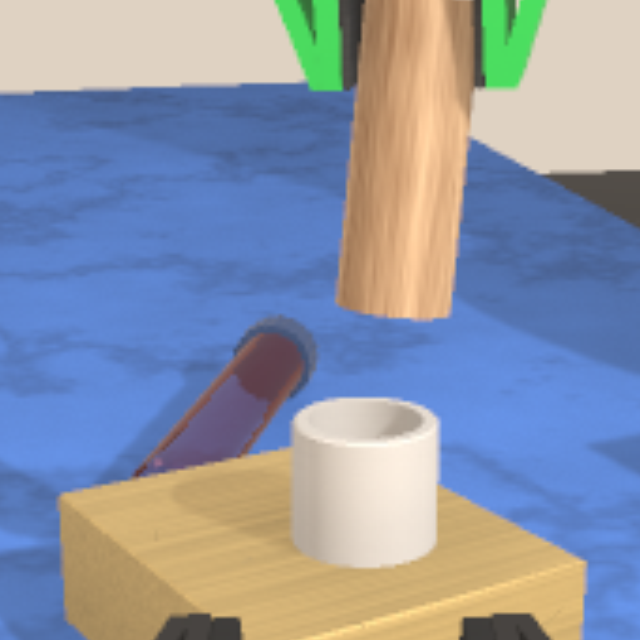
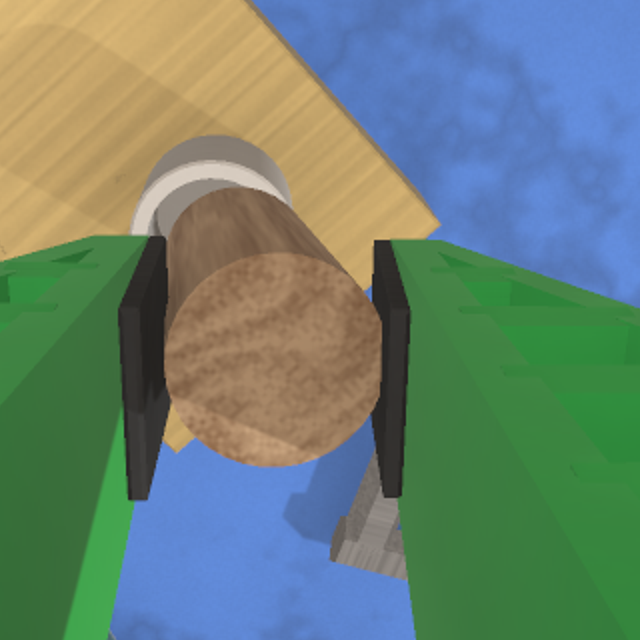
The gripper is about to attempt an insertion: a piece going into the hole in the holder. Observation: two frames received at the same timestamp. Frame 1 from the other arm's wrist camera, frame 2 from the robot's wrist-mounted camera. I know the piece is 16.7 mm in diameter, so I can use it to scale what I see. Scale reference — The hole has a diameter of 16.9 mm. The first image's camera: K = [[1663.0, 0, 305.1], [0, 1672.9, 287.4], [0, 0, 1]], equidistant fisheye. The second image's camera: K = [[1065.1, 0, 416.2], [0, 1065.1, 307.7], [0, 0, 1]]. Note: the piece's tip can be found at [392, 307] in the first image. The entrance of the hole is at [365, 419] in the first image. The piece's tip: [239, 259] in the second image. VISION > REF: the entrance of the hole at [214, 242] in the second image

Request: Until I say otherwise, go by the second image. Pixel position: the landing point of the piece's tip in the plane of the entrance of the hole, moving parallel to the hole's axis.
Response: [240, 223]
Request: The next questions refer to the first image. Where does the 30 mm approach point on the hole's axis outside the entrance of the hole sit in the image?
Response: [367, 216]
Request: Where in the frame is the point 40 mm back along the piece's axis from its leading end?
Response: [420, 28]
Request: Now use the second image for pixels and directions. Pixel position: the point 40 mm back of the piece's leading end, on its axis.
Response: [272, 346]
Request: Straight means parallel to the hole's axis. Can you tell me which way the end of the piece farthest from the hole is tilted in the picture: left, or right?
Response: Right
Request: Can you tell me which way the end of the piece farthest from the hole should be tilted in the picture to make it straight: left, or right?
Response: Left
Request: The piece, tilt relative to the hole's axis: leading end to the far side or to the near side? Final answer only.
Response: far side
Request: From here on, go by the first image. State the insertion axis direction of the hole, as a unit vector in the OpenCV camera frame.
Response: [0.00, 0.97, 0.25]
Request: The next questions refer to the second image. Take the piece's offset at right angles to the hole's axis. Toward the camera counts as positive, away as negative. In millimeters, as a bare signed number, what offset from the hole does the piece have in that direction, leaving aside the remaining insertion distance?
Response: 2.9
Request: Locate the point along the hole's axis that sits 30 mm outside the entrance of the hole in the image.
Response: [204, 321]
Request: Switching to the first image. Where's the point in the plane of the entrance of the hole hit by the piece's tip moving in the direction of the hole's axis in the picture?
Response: [391, 414]
